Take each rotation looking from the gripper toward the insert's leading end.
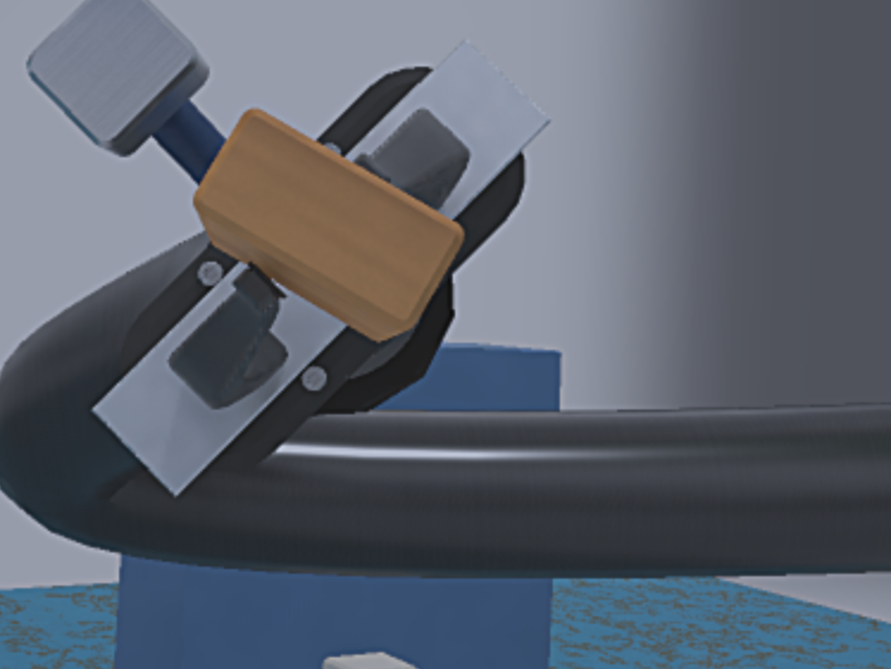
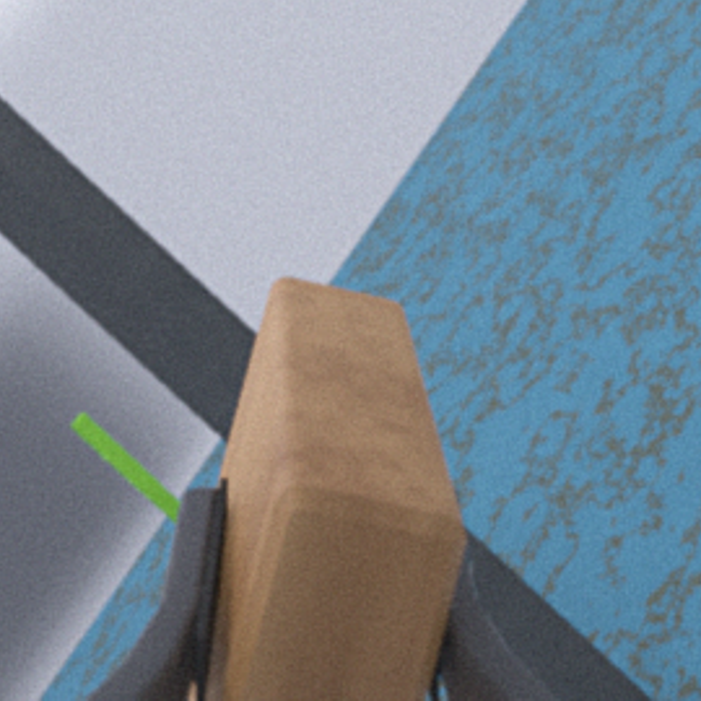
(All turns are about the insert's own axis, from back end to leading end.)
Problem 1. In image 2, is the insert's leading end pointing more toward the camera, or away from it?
Away
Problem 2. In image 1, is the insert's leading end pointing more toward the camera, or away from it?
Toward
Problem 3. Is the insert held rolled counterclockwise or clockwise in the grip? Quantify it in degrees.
Clockwise, 15°
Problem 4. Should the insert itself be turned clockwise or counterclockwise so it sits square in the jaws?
Counterclockwise
